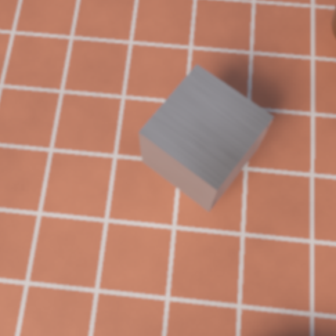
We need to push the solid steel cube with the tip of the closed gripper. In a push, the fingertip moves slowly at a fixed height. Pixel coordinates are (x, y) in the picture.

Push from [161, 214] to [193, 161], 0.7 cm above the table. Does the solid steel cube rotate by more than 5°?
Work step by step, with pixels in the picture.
In the picture, it goes mostly up.
The center of mass is at [203, 140]. Projected to the push's height, it's at [201, 150].
The push's line passes through the center of mass.
Pushing up, through the center of mass, slides it with almost no turn.
Answer: No.
